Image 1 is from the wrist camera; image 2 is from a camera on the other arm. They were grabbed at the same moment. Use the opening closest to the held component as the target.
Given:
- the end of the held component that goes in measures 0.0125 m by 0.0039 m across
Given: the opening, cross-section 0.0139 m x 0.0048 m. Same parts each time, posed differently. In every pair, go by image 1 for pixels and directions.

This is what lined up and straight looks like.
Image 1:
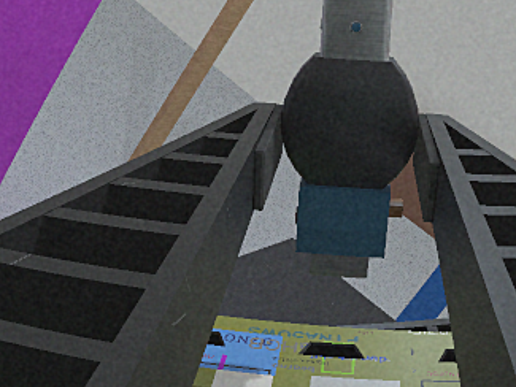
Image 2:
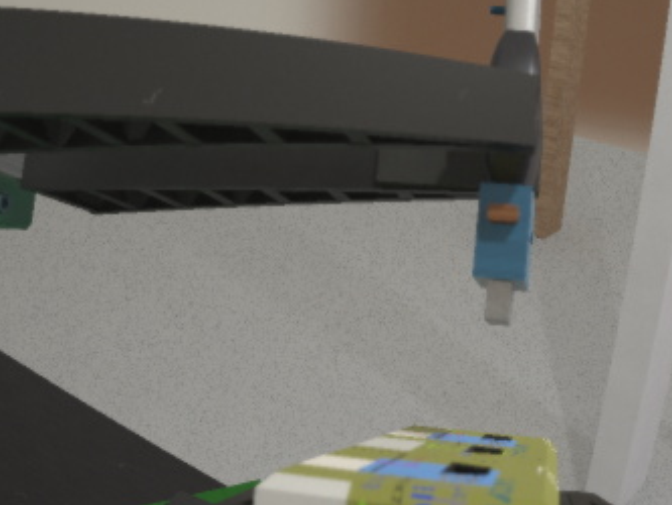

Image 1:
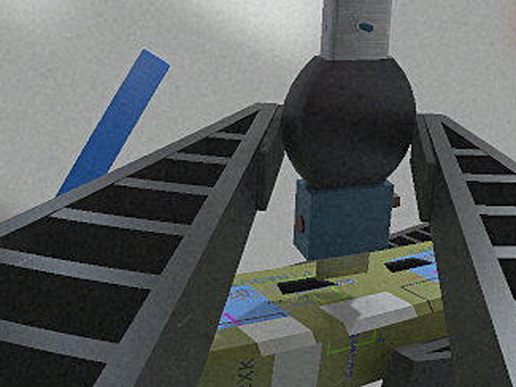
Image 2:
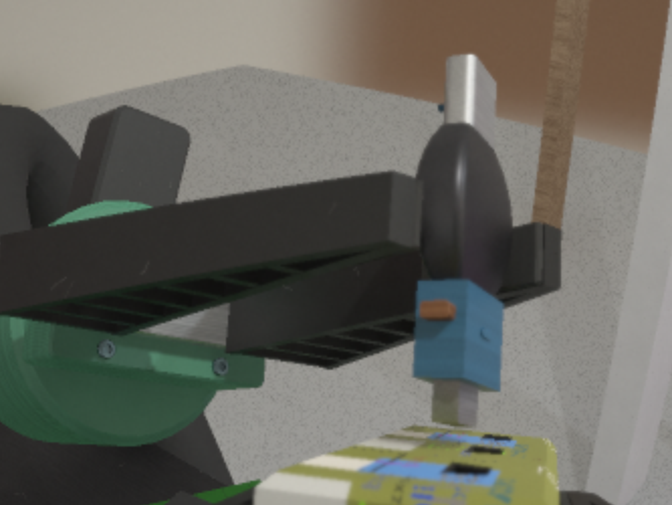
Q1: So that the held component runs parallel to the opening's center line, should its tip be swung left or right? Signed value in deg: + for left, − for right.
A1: +3.2
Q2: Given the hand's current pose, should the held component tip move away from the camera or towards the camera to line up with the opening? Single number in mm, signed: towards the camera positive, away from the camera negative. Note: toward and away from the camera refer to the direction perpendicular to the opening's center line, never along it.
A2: 0
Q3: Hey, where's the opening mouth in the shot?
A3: [303, 284]
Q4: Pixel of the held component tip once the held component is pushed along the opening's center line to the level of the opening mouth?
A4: [336, 289]
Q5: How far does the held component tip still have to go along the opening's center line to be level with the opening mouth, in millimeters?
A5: 4 mm

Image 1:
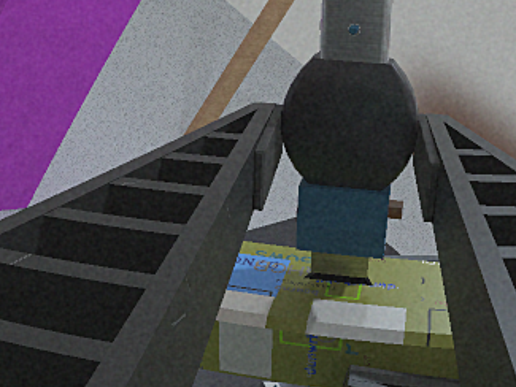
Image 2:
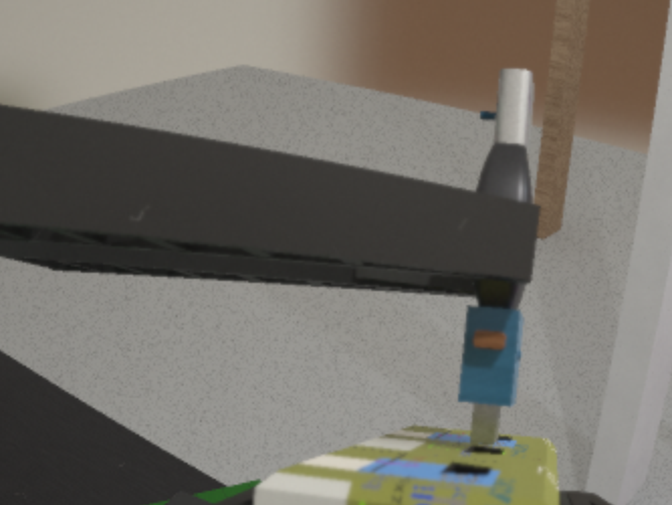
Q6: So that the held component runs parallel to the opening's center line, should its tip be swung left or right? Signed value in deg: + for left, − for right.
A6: +0.1
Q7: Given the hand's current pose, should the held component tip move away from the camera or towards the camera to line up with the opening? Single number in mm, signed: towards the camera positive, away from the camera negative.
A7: 0
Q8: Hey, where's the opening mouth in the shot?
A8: [339, 275]
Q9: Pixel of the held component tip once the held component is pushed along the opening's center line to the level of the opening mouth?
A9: [339, 276]
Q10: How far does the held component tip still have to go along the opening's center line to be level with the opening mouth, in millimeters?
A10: 1 mm
